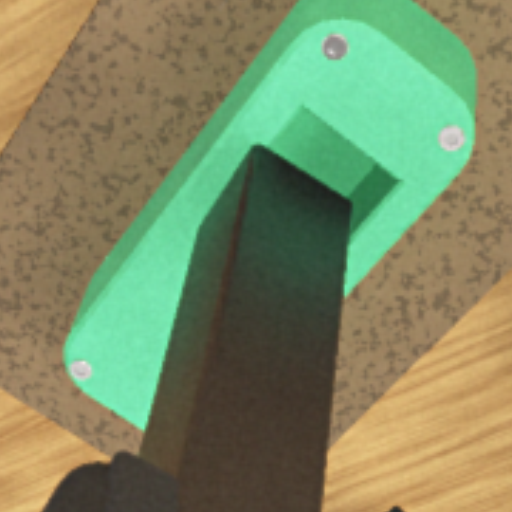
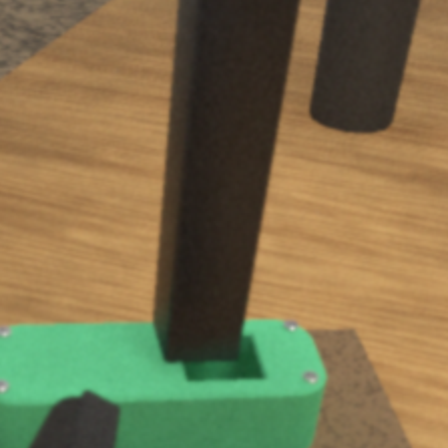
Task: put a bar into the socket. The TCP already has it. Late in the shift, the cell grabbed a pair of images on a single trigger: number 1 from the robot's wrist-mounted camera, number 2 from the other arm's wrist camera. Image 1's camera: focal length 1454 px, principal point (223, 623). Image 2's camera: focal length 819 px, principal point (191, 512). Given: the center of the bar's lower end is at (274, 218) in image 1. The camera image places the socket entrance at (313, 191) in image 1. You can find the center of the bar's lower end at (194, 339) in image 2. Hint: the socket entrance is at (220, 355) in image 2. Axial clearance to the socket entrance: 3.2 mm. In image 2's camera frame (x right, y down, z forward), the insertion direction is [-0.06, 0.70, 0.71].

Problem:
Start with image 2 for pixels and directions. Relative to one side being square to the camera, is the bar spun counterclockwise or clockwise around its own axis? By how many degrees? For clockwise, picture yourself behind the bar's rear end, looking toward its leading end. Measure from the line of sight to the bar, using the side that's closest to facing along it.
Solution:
counterclockwise, 16°
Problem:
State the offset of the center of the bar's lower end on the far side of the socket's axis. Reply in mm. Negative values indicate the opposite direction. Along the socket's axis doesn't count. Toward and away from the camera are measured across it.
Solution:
1.6
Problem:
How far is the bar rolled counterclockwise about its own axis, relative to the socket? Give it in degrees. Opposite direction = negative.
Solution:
4
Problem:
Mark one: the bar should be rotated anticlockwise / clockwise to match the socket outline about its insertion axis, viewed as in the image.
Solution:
clockwise
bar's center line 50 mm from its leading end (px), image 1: (244, 379)
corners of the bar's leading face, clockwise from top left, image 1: (255, 139), (356, 203), (291, 291), (194, 232)
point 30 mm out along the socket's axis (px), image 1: (294, 284)
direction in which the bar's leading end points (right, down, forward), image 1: [0.11, -0.67, 0.73]
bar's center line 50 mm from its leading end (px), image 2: (218, 149)
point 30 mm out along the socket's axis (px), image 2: (230, 251)
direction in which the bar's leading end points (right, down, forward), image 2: [-0.10, 0.70, 0.71]
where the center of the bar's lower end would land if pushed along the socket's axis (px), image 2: (193, 349)
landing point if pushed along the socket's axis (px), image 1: (276, 209)
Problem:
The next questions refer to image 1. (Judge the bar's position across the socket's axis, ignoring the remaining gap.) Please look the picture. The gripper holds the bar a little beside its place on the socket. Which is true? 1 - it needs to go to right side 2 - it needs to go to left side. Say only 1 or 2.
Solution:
1
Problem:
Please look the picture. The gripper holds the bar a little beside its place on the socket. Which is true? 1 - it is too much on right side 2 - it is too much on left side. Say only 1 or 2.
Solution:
2
